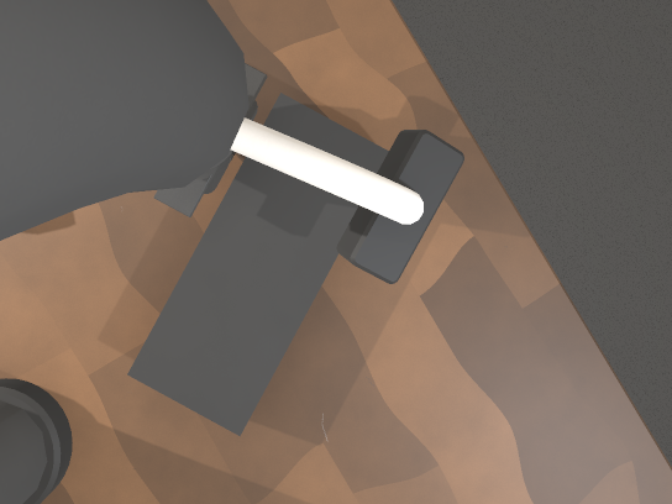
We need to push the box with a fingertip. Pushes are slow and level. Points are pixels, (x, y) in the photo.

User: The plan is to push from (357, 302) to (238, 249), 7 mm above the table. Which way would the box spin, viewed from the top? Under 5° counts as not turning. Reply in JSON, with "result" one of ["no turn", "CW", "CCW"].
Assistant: {"result": "no turn"}
